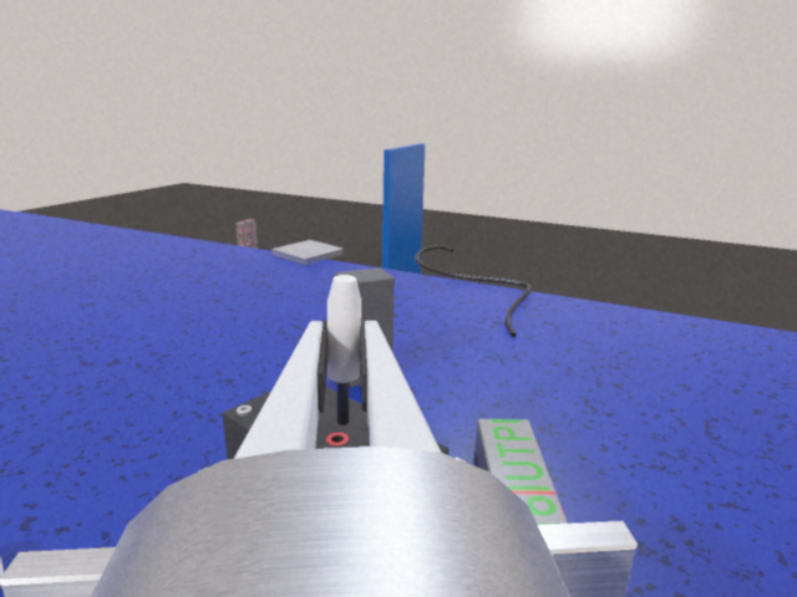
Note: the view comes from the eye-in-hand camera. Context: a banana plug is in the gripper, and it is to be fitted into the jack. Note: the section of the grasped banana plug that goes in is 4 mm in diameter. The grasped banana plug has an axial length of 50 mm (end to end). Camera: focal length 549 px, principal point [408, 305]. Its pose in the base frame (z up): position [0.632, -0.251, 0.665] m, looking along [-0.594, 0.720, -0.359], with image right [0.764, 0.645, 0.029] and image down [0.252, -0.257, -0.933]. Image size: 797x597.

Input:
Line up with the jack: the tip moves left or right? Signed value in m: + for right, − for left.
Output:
-0.0019
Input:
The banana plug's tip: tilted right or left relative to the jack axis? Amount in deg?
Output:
1° left
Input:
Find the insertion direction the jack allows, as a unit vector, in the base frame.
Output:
[0.00, 0.00, -1.00]
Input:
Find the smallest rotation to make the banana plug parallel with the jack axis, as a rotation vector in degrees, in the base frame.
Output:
[1, -1, 0]
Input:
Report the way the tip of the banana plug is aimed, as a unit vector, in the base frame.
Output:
[-0.02, -0.02, -1.00]
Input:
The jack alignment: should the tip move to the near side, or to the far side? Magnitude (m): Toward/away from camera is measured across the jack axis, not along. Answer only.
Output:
0.0003 m to the far side
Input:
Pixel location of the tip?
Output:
[342, 423]
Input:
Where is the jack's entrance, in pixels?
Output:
[337, 438]
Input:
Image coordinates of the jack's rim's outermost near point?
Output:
[337, 442]
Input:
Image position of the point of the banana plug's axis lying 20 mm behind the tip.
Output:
[343, 369]
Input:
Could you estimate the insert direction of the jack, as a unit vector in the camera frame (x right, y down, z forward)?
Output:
[-0.03, 0.93, 0.36]
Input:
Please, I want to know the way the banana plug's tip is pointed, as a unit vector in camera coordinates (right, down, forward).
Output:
[-0.05, 0.93, 0.36]
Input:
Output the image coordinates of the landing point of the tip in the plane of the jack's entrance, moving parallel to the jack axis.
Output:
[343, 439]
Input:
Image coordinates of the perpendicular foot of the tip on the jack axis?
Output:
[337, 423]
